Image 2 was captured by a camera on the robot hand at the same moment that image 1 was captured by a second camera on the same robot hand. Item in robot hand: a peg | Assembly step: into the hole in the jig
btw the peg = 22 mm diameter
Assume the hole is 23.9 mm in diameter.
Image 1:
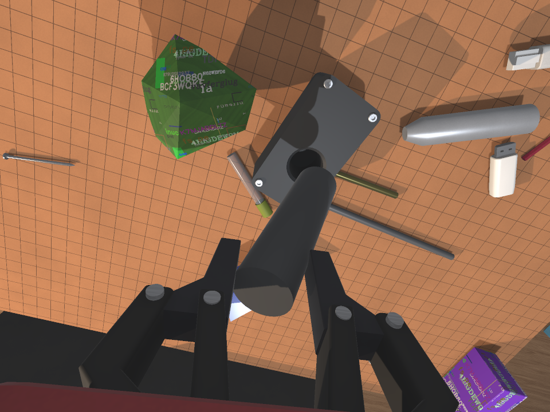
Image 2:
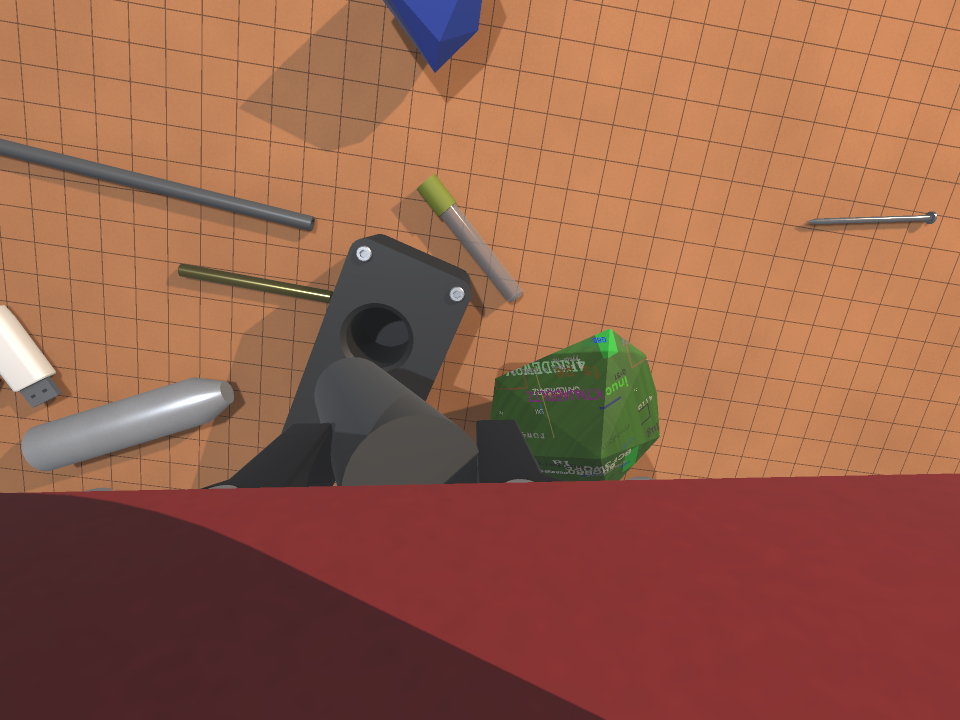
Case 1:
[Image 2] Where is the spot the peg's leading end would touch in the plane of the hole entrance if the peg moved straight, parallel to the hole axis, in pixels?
[378, 352]

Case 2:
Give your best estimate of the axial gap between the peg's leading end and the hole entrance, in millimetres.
46.7

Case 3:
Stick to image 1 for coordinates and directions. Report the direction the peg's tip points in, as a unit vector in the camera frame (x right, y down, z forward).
[0.34, -0.50, 0.80]

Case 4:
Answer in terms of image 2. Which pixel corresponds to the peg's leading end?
[353, 393]

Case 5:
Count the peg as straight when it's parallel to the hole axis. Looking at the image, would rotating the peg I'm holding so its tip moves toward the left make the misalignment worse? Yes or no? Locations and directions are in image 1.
No

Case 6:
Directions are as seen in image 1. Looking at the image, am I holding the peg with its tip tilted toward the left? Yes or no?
No

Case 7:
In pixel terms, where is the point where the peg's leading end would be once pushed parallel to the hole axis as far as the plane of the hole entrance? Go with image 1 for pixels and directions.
[307, 159]

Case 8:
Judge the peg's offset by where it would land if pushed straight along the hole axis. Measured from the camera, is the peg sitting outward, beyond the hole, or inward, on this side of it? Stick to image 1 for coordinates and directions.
Inward

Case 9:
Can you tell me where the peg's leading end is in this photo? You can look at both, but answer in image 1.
[316, 185]

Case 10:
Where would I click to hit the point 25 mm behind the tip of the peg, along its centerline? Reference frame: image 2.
[364, 410]

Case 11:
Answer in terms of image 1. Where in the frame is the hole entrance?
[306, 166]

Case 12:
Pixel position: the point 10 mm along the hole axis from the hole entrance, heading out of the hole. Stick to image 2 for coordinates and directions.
[372, 345]

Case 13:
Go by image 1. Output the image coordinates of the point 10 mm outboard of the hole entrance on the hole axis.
[307, 171]

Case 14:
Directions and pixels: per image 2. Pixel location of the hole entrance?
[376, 339]

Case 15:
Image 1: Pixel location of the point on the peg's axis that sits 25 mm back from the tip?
[304, 207]
